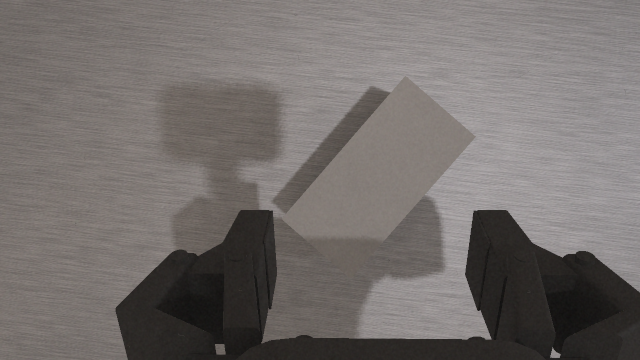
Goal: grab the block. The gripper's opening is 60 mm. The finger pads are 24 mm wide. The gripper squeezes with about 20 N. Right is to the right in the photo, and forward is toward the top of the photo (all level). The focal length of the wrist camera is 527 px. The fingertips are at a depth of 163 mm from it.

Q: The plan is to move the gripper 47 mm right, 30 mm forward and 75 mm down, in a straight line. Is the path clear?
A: No
